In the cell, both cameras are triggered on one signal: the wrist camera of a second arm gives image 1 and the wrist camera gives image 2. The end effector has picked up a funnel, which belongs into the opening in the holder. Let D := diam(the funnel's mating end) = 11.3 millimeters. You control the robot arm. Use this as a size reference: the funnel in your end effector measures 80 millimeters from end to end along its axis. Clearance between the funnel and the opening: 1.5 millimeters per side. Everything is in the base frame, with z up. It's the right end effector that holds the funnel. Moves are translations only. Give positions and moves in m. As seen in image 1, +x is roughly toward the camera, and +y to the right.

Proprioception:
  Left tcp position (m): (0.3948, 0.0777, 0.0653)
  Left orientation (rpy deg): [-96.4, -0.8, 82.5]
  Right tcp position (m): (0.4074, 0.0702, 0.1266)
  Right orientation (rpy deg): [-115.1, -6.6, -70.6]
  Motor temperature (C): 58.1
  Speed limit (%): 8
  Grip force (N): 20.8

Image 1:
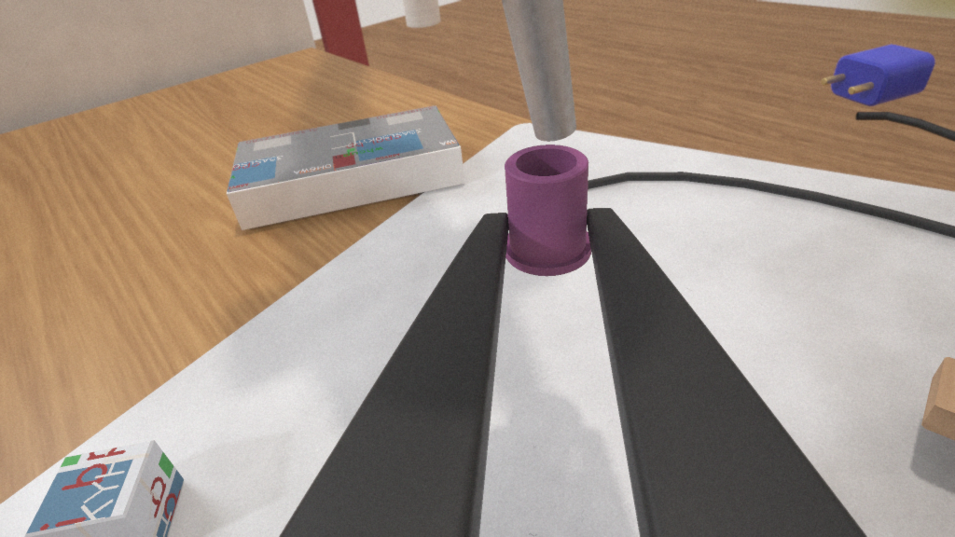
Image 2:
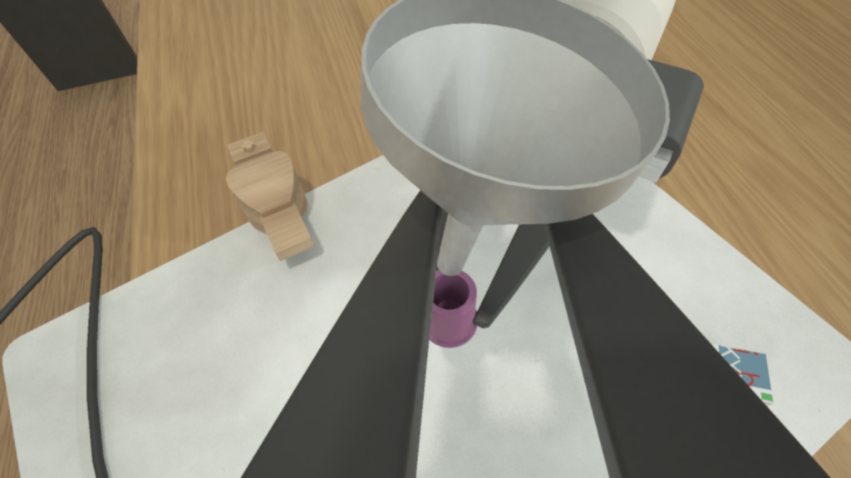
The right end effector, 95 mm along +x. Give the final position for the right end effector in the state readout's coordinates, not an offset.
(0.5024, 0.0702, 0.1266)
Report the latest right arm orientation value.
[-115.1, -6.6, -70.6]
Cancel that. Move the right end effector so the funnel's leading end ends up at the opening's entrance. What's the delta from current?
(-0.0051, -0.0014, -0.0098)
